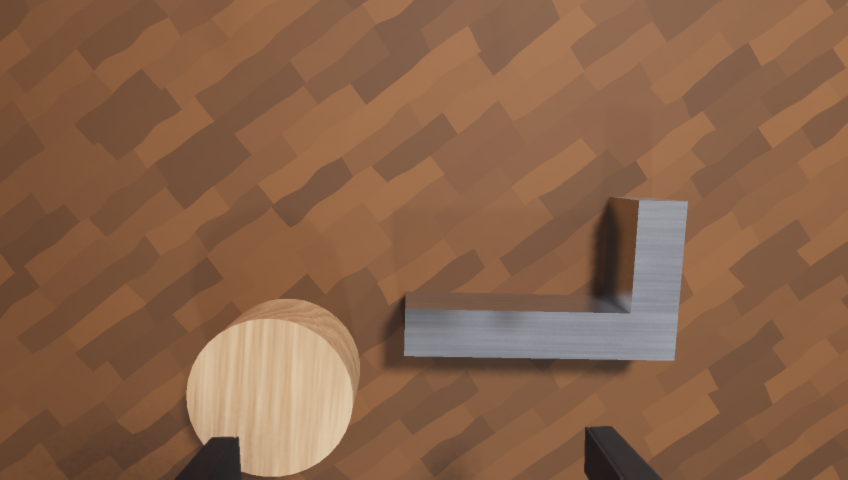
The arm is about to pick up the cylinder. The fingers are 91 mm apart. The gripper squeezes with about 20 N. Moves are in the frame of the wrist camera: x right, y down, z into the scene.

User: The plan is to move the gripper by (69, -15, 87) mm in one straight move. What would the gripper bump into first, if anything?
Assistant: The L-shaped steel block

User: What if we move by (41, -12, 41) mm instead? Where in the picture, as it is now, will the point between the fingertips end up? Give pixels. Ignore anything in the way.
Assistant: (537, 372)

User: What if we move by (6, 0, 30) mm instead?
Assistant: (433, 417)
